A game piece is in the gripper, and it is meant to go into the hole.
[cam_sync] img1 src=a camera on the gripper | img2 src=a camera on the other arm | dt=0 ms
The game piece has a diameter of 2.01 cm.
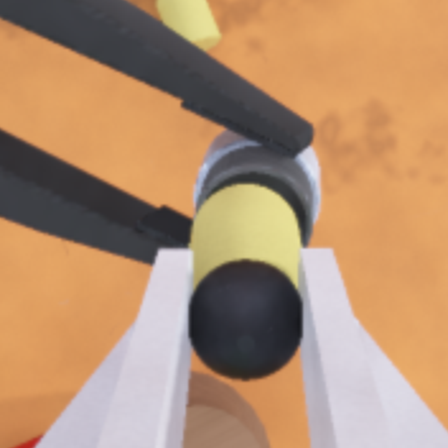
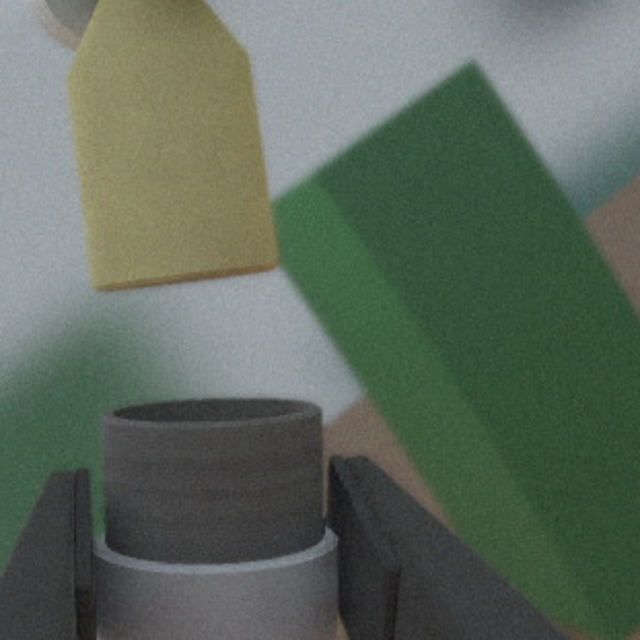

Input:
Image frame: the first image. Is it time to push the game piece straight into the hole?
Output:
Not yet. Tilt the game piece's rear end 3.0° to the left and 3.8° away from the viewer, pivoting on its leading end. Move the game piece 1.2 mm to the right and 2.7 mm away from the viewer. Then slide it straight in.
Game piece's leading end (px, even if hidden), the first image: (245, 235)
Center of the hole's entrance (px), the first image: (253, 223)
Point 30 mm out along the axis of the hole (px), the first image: (244, 284)
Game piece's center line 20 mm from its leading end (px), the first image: (245, 272)
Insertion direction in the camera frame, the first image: [0.03, -0.25, 0.97]
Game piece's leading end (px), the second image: (185, 281)
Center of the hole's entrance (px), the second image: (211, 409)
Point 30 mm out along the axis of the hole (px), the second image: (198, 132)
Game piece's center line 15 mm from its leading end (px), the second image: (167, 142)
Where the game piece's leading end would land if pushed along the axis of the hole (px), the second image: (191, 412)
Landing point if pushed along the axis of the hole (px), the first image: (249, 209)
